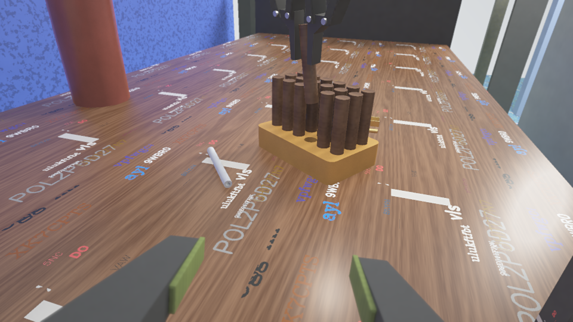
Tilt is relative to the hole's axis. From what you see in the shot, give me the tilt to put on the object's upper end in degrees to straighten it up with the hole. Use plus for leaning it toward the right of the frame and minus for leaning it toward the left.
8°
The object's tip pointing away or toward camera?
toward
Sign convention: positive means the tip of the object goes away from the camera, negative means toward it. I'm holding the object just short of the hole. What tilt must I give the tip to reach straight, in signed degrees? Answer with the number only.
3
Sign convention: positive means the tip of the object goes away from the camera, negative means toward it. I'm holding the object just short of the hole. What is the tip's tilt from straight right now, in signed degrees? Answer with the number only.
-3
